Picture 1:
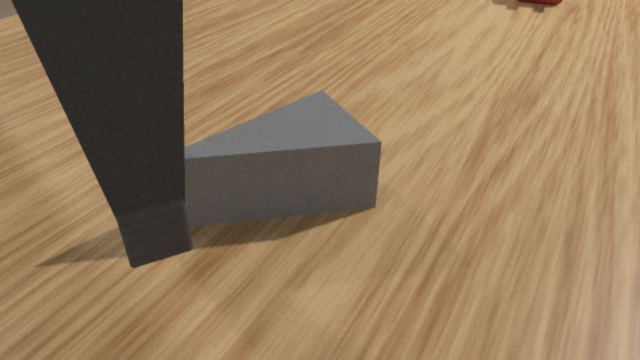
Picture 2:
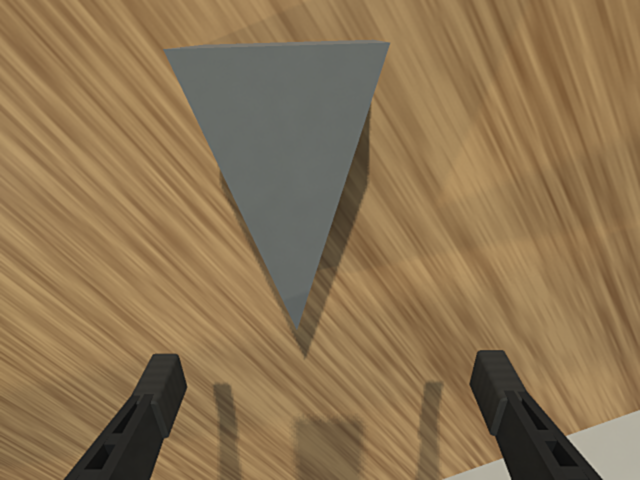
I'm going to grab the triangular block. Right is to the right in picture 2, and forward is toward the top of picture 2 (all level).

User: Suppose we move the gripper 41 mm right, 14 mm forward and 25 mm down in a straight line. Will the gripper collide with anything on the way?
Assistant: Yes.
